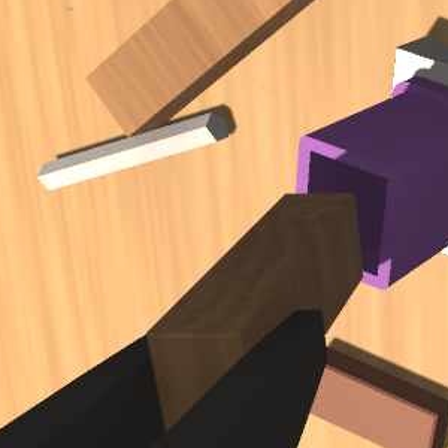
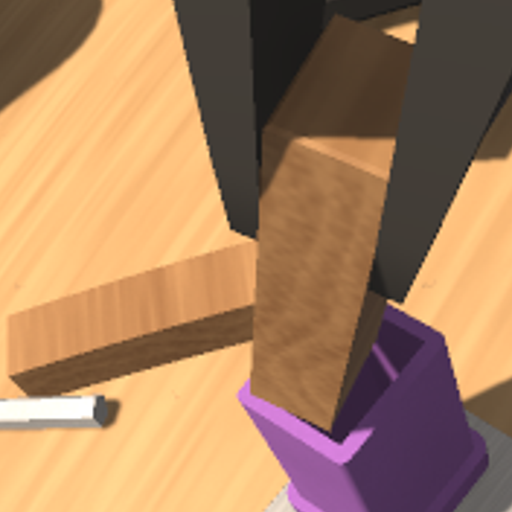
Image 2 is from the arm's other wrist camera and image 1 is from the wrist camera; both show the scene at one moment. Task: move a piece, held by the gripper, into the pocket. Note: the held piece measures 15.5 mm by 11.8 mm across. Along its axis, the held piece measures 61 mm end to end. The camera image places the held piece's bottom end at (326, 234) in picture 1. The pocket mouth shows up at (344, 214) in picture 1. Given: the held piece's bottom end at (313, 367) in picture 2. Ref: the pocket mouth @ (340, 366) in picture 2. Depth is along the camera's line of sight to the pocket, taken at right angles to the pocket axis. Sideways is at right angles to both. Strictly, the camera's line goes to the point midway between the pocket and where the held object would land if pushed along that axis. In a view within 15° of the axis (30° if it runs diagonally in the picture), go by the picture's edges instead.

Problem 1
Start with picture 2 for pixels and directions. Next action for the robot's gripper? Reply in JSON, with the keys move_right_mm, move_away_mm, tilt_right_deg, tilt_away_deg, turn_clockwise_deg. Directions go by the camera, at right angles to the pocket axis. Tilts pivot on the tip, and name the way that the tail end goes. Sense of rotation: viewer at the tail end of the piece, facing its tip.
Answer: {"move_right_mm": 3.3, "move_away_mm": 0.6, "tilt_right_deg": -15, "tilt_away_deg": 14, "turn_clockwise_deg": 14}
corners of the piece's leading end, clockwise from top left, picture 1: (289, 195), (352, 195), (361, 273), (300, 273)
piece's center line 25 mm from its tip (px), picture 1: (283, 287)
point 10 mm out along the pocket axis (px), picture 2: (322, 328)
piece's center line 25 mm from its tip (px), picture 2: (329, 279)
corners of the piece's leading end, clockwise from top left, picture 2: (300, 308), (371, 341), (327, 428), (254, 393)
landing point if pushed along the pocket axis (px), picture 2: (320, 379)
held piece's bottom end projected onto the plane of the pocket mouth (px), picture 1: (337, 228)
